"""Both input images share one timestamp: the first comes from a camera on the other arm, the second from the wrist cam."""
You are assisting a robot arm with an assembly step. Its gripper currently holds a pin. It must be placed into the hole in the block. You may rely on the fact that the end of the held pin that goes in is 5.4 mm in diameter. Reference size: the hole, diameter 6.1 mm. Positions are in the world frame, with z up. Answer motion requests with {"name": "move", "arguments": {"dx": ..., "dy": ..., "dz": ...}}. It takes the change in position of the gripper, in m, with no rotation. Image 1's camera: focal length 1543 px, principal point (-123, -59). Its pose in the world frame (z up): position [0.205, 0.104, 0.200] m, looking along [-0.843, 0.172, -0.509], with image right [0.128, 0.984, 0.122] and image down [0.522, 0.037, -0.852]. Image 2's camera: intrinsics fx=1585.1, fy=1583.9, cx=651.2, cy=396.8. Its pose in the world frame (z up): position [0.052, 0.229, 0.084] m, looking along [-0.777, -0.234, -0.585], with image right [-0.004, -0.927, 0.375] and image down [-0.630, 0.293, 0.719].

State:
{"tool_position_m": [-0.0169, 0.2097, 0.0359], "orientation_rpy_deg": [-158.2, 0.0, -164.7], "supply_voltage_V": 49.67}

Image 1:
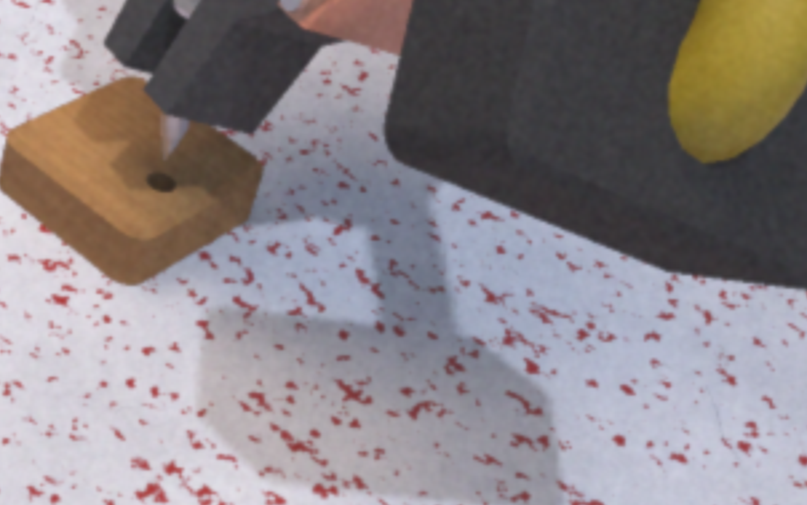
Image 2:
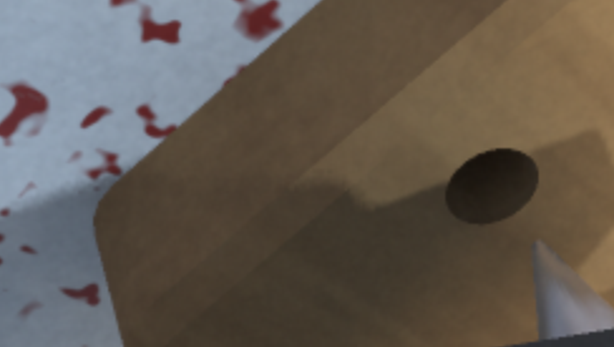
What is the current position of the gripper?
[-0.0169, 0.2097, 0.0359]

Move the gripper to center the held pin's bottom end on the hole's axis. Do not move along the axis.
{"name": "move", "arguments": {"dx": -0.0005, "dy": 0.0008, "dz": 0.0000}}
